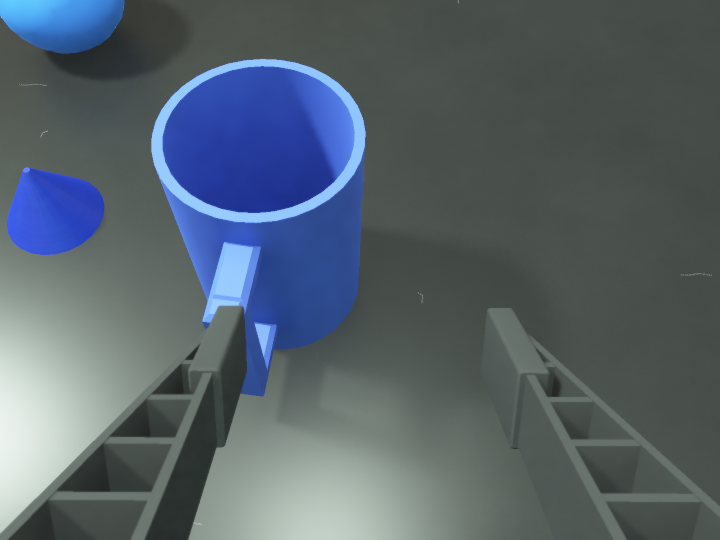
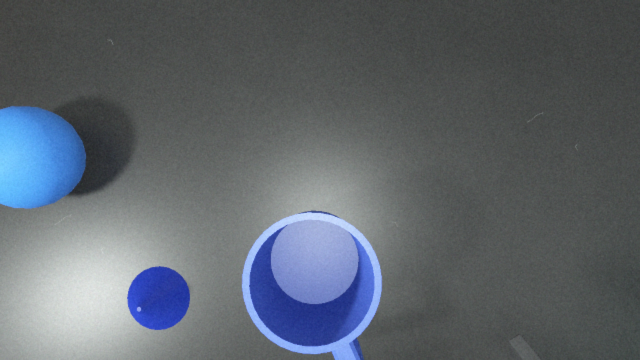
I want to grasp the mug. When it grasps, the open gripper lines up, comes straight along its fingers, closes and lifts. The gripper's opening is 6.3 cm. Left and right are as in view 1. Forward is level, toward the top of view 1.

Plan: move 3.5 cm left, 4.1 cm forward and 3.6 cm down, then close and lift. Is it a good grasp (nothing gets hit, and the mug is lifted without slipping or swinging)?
Yes

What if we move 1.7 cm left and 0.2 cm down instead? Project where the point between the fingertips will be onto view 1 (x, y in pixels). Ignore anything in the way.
(301, 342)

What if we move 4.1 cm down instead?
(361, 392)

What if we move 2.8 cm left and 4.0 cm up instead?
(239, 262)

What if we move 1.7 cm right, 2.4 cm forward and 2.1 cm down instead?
(417, 297)
